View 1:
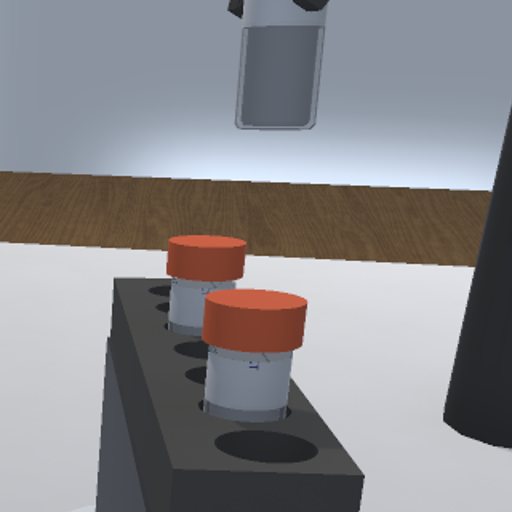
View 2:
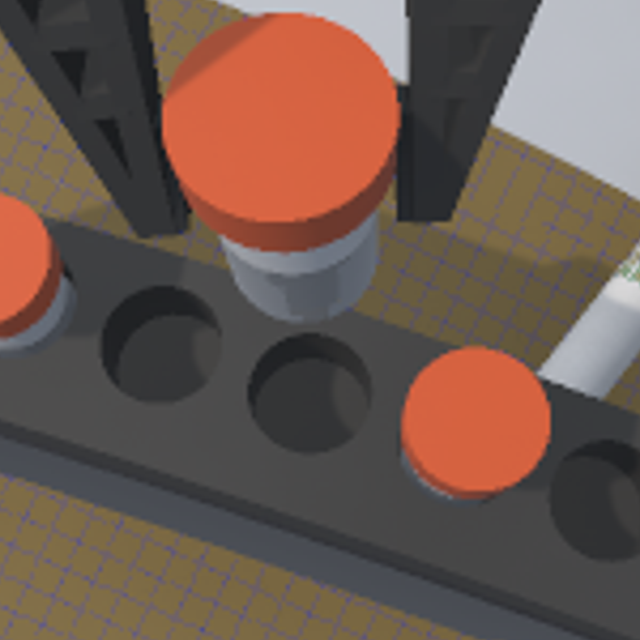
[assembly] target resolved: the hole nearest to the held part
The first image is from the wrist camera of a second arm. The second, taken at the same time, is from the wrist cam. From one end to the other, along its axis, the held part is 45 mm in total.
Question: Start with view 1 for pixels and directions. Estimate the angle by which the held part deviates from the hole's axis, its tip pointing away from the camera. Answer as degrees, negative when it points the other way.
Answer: -2
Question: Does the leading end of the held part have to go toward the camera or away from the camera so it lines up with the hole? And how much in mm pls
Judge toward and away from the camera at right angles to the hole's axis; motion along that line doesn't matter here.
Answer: toward, 3.0 mm
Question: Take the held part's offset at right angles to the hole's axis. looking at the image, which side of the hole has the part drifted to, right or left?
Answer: right
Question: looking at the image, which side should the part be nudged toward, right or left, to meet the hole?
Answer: left
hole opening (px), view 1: [226, 376]
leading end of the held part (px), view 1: [274, 129]
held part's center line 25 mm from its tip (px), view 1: [284, 14]
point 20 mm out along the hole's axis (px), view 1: [234, 298]
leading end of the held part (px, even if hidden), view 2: [304, 254]
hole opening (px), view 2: [310, 393]
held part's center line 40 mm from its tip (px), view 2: [283, 134]
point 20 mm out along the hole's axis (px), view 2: [308, 367]
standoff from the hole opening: 59.8 mm
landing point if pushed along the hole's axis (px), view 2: [310, 358]
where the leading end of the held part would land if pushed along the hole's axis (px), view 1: [248, 375]
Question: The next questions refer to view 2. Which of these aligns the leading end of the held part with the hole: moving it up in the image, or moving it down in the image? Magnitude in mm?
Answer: down, 5.9 mm
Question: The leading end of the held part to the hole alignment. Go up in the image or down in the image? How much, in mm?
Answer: down, 5.9 mm
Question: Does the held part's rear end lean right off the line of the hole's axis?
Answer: no
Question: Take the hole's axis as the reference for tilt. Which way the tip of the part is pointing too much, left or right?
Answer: It points too much to the right.
